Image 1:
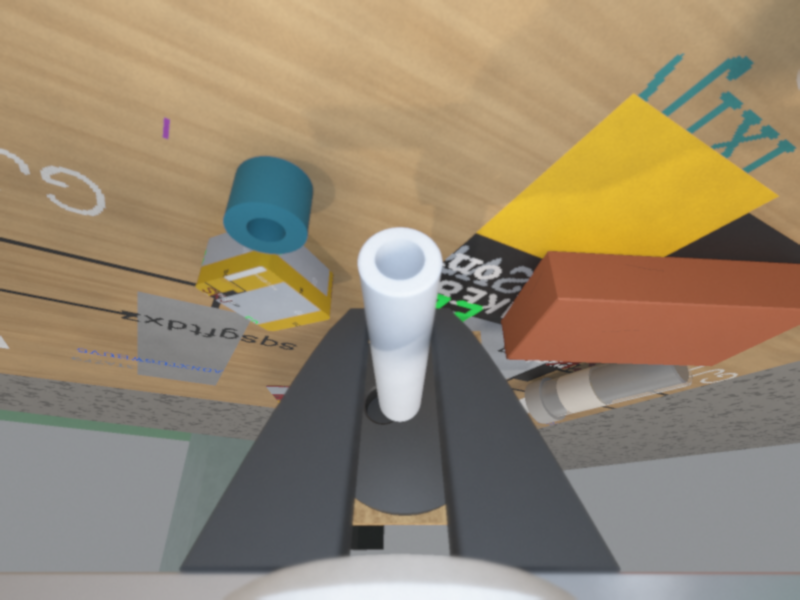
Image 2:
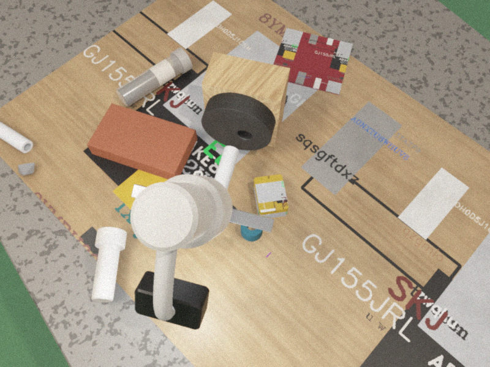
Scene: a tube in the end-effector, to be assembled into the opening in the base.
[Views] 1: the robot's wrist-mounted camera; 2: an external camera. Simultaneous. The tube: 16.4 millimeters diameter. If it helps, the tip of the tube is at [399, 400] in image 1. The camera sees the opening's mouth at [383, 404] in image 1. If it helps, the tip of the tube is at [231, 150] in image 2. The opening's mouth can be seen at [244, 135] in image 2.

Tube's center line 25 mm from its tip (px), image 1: [399, 380]
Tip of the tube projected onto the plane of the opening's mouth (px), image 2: [237, 131]
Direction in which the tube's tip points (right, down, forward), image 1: [0.00, 0.49, 0.87]

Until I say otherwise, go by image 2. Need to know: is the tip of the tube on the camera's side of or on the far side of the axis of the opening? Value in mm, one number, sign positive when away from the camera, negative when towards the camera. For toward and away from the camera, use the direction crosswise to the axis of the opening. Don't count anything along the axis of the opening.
-4.0
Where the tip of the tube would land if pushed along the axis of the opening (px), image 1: [400, 415]
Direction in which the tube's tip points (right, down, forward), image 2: [0.26, -0.87, 0.42]
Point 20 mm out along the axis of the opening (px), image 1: [381, 390]
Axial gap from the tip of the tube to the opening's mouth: 24.4 mm

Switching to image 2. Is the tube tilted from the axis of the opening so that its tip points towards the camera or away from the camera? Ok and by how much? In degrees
0.3° towards

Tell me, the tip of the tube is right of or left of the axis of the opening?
Left

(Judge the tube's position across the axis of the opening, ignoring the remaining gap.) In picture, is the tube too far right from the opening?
No
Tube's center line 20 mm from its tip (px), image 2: [226, 165]
